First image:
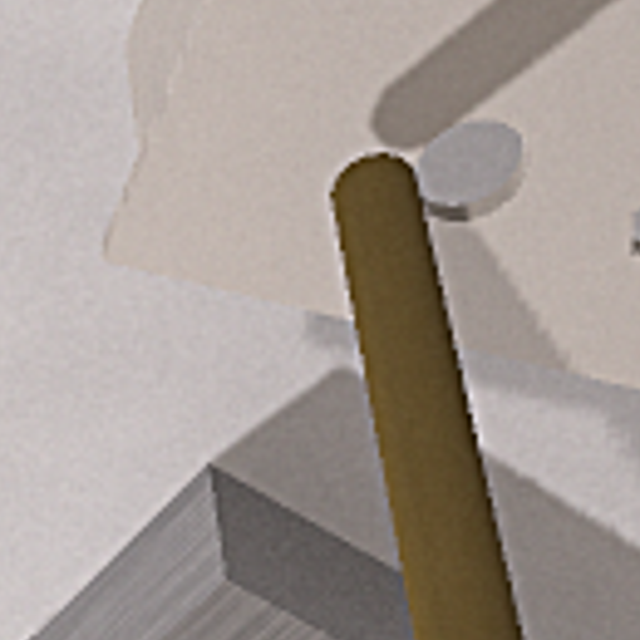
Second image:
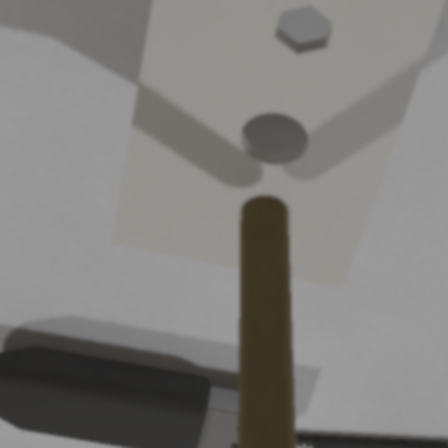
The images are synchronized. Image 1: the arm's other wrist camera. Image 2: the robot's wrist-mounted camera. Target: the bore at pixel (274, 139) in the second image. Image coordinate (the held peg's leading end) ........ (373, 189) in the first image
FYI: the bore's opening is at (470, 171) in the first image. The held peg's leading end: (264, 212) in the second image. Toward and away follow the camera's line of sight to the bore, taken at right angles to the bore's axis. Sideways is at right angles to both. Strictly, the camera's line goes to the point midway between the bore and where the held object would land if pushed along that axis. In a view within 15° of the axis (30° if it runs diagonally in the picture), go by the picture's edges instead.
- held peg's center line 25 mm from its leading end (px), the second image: (266, 393)
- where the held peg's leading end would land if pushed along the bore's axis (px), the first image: (364, 155)
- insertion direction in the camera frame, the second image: [0.05, -0.67, 0.74]
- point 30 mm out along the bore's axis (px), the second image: (249, 354)
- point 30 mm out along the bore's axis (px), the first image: (566, 464)
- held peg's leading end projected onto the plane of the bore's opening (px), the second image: (267, 187)
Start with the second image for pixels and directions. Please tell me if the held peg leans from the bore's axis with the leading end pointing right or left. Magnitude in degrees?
left, 5.0°
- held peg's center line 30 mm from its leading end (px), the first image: (445, 529)
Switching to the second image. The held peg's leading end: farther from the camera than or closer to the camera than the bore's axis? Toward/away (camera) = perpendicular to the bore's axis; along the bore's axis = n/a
farther
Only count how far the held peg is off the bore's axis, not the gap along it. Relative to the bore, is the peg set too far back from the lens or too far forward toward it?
Too far back from the lens, 7 mm.
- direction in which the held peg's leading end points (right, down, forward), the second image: [-0.03, -0.66, 0.75]
